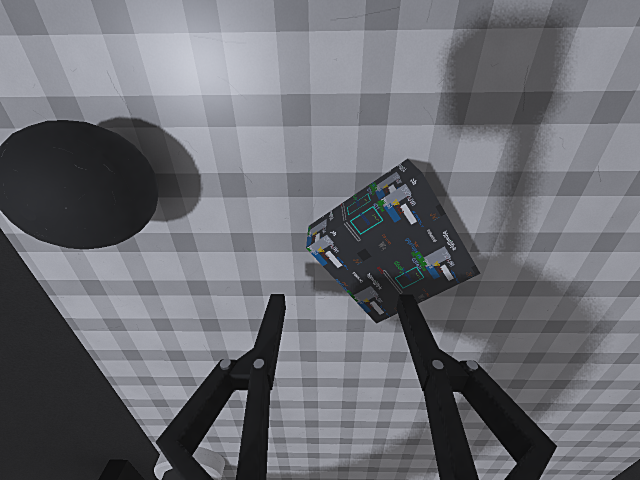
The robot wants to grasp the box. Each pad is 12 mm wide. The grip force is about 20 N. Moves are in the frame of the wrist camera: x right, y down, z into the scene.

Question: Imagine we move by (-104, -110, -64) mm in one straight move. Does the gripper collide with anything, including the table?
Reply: Yes.

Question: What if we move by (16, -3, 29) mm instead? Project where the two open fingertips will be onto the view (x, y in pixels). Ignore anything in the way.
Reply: (312, 287) and (408, 287)

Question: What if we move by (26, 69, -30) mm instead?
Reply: (329, 451) and (467, 452)

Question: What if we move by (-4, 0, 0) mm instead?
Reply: (279, 301) and (391, 301)

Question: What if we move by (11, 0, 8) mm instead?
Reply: (304, 299) and (411, 299)
